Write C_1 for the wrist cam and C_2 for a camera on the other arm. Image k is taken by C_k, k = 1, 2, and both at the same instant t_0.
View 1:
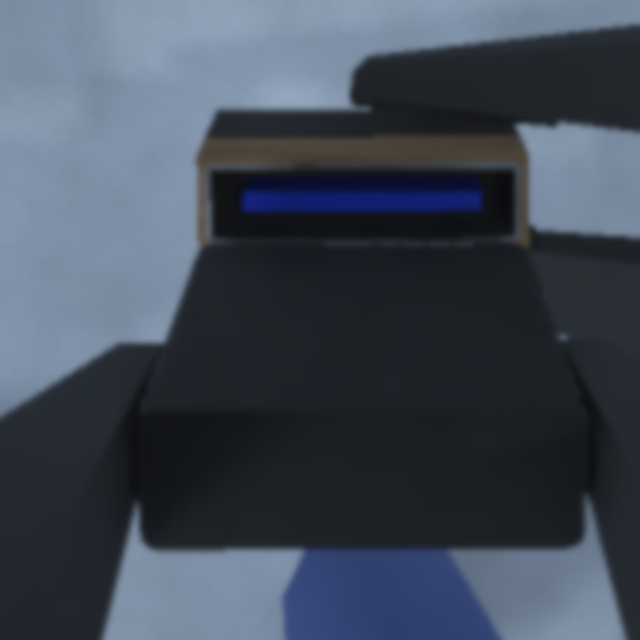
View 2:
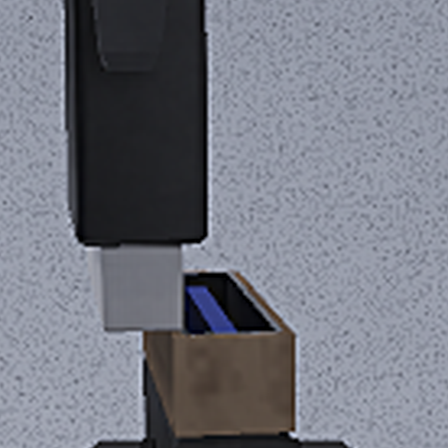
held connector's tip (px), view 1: (363, 273)
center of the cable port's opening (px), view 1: (363, 203)
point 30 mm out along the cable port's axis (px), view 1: (363, 298)
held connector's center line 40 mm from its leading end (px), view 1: (362, 429)
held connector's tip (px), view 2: (130, 300)
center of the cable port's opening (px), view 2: (209, 300)
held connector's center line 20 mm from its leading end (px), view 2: (128, 82)
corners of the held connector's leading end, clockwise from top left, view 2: (88, 275), (152, 273), (183, 330), (103, 333)
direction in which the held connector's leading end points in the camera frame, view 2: [0.00, 1.00, 0.09]
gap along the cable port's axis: 0.2 mm
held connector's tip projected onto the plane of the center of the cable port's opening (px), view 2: (130, 302)
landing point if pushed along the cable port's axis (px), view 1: (363, 272)
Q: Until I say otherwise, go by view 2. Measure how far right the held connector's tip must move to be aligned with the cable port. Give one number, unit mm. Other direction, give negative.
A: 7.3
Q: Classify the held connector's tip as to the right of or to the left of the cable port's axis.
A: left
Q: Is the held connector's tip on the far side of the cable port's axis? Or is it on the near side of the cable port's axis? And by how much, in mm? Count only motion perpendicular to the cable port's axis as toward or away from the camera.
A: near side, 0.6 mm
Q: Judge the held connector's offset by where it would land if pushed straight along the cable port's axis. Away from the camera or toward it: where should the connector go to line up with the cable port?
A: Away from it
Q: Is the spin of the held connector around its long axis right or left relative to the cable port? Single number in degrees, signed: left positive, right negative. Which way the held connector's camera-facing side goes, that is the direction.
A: 0.0
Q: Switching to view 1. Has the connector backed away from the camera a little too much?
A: Yes
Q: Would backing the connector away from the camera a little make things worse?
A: Yes
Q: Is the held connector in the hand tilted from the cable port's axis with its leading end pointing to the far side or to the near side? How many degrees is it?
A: far side, 0.3°
